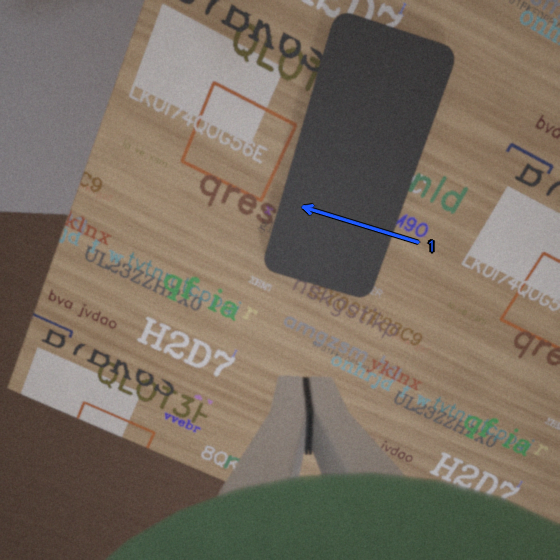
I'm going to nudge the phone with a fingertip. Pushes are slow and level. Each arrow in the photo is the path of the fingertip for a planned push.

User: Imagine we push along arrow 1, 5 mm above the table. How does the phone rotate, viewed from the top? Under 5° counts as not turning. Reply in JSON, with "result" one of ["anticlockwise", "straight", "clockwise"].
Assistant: {"result": "clockwise"}
